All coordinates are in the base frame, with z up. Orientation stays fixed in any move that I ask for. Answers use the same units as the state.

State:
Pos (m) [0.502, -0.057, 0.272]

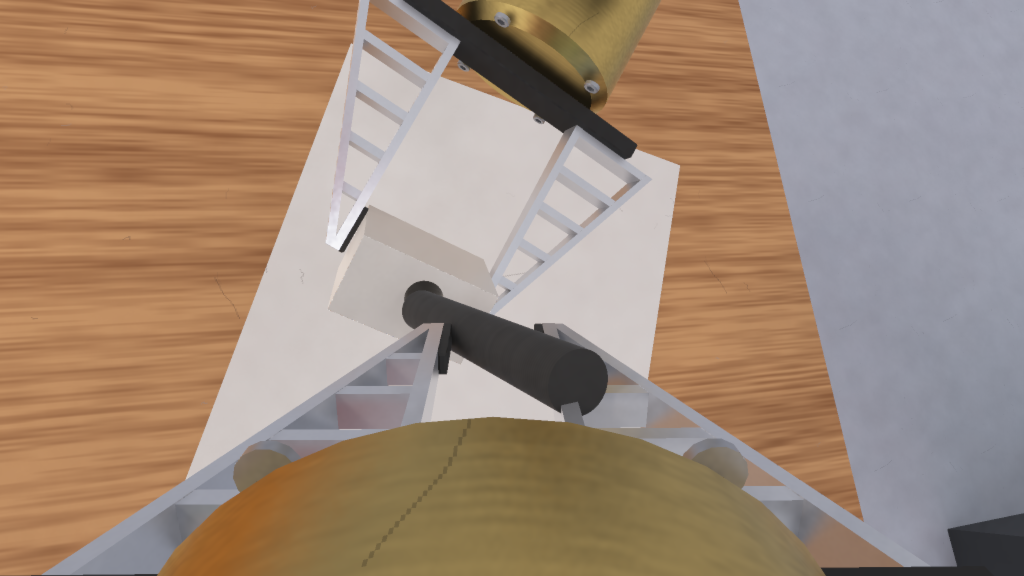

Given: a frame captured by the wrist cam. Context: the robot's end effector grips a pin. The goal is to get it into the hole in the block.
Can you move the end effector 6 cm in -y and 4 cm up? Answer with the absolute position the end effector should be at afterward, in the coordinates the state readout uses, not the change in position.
[0.502, -0.117, 0.312]
